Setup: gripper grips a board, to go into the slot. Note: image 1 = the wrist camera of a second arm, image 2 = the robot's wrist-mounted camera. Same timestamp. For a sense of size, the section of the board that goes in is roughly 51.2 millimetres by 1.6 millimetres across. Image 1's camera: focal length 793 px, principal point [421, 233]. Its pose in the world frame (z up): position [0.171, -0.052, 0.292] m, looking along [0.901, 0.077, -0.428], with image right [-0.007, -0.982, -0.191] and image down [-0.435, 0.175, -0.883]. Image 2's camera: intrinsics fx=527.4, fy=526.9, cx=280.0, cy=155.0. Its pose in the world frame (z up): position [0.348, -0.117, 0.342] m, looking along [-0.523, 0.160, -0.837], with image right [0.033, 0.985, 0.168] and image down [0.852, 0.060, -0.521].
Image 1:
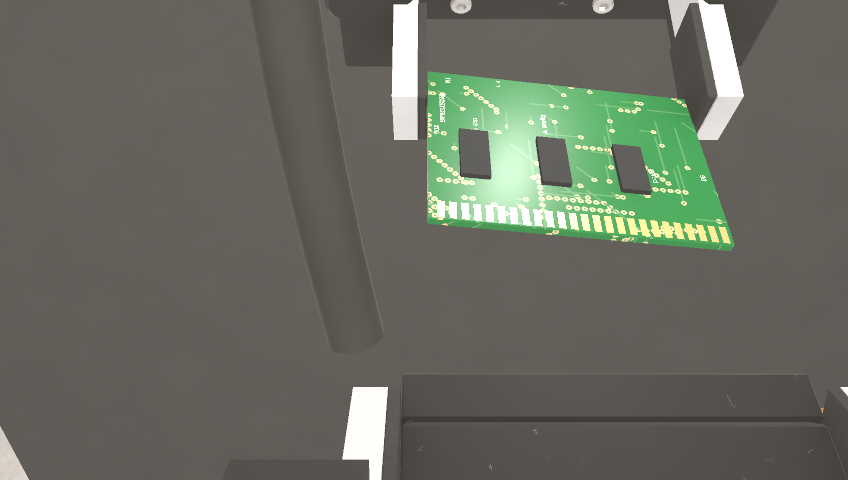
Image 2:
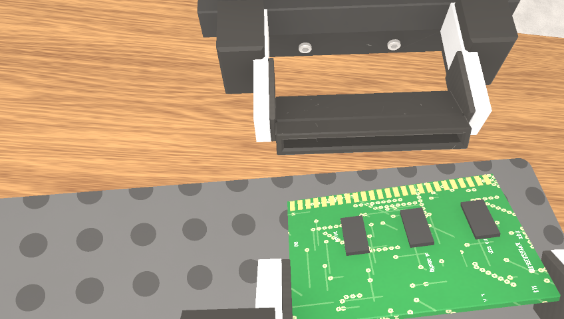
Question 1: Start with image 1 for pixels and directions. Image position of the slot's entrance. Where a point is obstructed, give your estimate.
[600, 386]
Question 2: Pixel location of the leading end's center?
[583, 235]
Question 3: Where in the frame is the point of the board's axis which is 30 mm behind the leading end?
[562, 115]
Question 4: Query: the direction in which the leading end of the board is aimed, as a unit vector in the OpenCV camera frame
[0.00, 0.75, -0.66]
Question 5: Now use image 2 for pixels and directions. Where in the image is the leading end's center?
[388, 189]
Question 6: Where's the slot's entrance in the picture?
[373, 142]
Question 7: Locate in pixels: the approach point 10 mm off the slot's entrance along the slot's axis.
[378, 162]
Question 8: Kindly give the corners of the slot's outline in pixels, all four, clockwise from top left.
[283, 140], [463, 134], [461, 143], [284, 149]
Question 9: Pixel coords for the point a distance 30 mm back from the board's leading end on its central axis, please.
[414, 282]
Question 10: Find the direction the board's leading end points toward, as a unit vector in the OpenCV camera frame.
[-0.01, -0.58, 0.81]
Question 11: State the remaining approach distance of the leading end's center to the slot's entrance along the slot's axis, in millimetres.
26 mm
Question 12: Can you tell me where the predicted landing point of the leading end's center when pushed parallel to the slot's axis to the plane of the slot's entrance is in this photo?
[372, 132]
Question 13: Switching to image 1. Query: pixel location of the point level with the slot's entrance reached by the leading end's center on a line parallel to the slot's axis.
[608, 373]
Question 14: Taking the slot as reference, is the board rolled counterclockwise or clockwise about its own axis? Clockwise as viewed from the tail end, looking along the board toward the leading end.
counterclockwise
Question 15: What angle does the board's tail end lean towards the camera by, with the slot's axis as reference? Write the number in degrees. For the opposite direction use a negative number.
0
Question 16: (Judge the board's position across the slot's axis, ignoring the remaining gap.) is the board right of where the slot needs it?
yes
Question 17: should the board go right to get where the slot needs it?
no
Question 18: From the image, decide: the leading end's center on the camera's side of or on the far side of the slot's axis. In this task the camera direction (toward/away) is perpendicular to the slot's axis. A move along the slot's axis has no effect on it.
camera's side
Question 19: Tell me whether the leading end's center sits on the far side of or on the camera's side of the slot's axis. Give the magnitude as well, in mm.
camera's side, 3 mm
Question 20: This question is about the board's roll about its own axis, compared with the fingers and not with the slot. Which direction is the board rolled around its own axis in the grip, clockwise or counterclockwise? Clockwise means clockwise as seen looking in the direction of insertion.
counterclockwise
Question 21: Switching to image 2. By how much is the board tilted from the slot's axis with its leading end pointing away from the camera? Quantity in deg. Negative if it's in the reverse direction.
0
